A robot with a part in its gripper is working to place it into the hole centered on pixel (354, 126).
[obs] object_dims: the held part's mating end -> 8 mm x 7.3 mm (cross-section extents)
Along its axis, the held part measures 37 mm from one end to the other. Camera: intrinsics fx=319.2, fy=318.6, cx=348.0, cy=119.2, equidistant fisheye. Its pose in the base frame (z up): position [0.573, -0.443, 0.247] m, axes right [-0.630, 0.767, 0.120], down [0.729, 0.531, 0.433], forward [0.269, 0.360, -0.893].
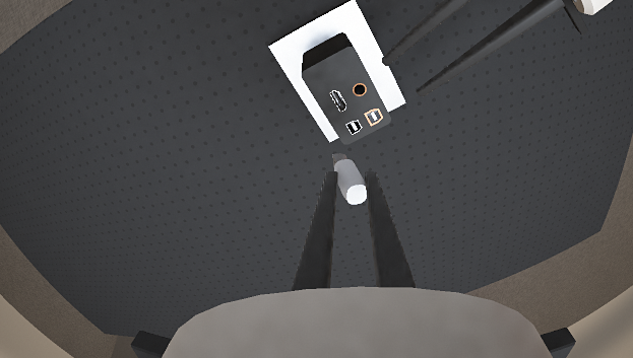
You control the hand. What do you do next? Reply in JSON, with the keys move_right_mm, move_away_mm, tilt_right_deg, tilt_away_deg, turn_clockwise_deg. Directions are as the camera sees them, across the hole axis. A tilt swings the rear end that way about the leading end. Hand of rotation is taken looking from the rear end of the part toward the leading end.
{"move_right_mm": 13.7, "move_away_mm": -2.1, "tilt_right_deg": -9, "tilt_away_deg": 2, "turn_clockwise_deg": -28}
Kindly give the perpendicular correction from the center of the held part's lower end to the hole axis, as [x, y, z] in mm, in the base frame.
[-11.9, 7.1, 0.0]
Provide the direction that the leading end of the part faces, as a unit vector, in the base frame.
[0.14, -0.07, -0.99]
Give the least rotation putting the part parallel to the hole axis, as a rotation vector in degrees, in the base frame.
[4, 8, 0]
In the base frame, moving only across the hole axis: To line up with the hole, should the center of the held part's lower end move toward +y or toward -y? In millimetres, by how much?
+y, 7.1 mm
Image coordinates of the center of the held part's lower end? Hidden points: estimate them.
(339, 159)
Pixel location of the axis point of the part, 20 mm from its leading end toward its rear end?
(347, 176)
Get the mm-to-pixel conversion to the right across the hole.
1.5
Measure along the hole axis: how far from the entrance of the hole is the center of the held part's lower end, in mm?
30.7 mm
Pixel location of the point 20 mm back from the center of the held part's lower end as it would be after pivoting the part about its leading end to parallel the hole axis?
(342, 179)
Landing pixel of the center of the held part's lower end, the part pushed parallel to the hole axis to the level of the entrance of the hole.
(334, 134)
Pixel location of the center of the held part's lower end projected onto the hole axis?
(361, 150)
